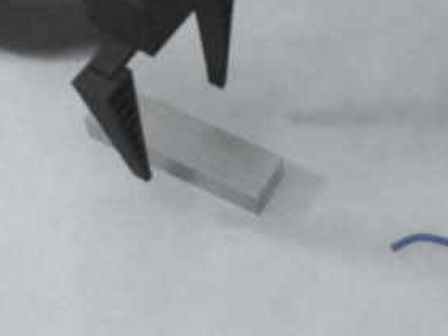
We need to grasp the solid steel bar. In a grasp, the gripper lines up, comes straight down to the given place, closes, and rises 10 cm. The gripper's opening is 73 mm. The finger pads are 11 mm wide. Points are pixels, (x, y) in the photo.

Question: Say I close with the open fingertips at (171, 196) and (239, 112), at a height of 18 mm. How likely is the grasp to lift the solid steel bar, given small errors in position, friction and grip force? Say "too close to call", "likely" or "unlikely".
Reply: too close to call
